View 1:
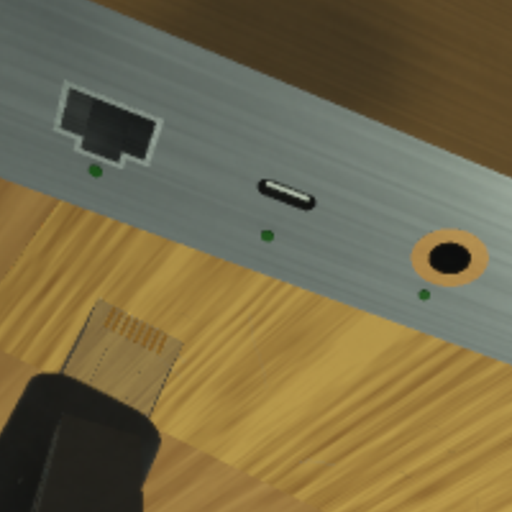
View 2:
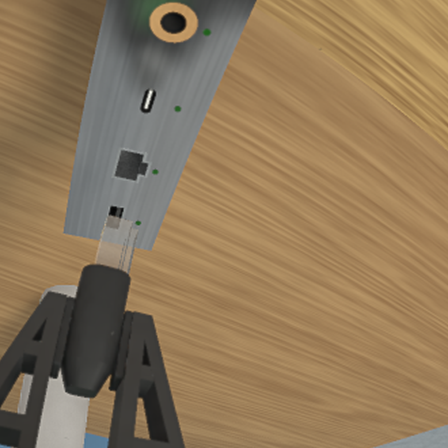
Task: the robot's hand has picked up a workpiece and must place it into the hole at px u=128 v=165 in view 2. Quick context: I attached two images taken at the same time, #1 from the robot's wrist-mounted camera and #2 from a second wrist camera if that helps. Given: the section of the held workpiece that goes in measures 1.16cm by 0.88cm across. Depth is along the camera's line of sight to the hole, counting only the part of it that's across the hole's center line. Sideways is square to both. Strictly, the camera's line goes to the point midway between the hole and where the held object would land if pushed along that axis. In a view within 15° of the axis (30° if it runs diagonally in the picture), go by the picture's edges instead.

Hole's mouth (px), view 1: [107, 124]
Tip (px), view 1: [134, 335]
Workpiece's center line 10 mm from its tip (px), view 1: [107, 390]
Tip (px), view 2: [116, 228]
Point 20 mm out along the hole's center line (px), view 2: [119, 212]
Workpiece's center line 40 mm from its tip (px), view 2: [84, 374]
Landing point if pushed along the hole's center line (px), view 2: [133, 142]
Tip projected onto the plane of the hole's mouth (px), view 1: [179, 149]
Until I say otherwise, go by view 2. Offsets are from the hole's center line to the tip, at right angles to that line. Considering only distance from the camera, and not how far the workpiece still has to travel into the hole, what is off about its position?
It is too close to the camera
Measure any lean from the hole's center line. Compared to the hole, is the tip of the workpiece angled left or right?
Right.
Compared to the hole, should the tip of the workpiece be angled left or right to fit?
Left.
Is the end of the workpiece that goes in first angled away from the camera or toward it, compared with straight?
toward
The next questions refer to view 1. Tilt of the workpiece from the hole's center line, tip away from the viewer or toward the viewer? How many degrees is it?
Away, 3°
